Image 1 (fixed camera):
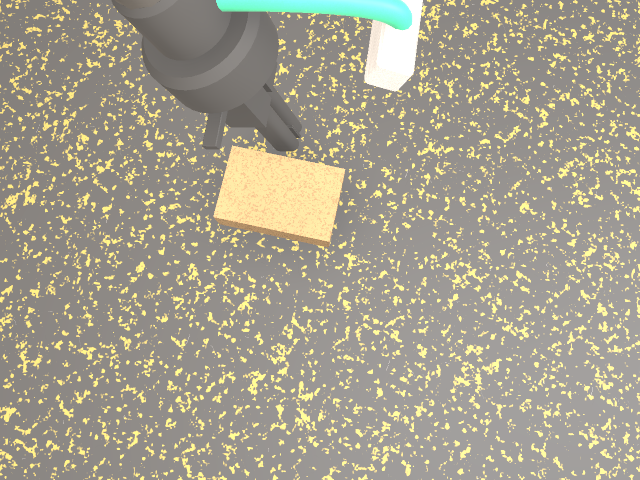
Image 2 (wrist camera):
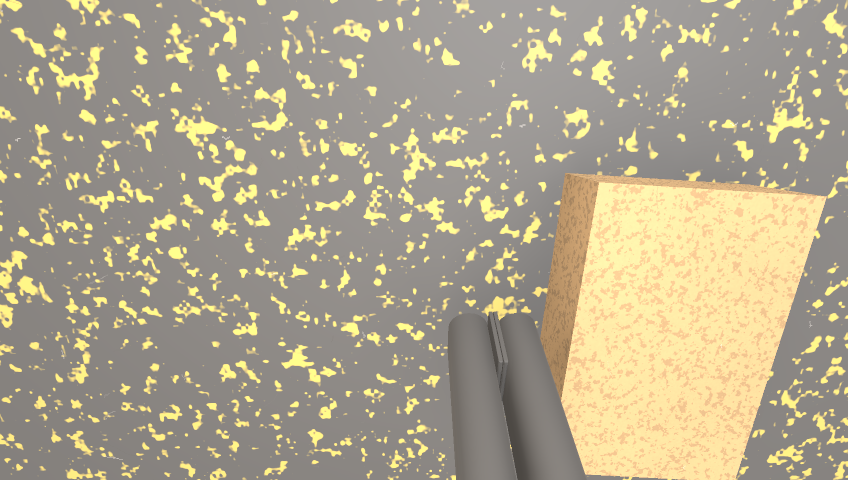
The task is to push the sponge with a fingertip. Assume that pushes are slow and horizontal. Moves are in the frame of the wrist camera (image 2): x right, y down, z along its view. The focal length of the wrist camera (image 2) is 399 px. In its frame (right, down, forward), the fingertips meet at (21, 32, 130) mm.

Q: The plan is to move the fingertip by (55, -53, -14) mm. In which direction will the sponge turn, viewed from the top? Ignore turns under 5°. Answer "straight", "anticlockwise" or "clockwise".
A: clockwise
